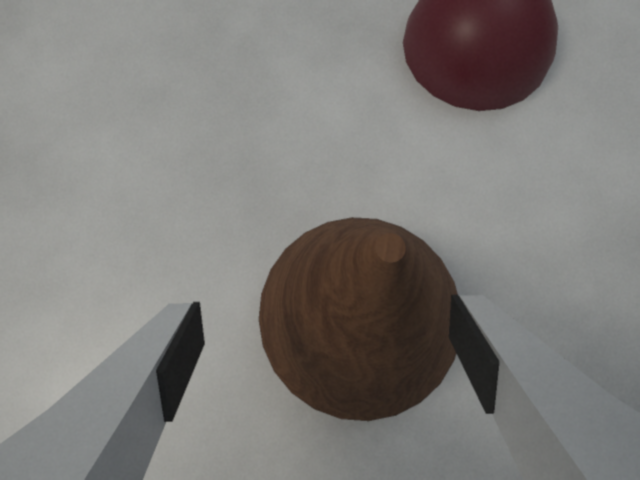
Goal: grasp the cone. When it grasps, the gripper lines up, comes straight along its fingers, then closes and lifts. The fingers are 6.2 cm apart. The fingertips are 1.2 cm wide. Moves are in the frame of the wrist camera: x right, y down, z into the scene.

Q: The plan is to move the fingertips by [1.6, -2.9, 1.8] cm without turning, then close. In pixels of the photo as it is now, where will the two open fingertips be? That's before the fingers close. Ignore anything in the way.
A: [273, 211] and [488, 205]

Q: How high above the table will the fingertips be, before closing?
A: 6.3 cm

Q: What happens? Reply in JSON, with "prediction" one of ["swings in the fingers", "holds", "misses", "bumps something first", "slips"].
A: {"prediction": "slips"}

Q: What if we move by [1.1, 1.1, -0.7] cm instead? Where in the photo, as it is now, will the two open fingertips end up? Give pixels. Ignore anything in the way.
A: [240, 375] and [502, 368]

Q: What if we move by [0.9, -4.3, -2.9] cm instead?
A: [212, 124] and [532, 114]

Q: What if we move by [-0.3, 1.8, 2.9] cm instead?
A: [216, 365] and [416, 359]
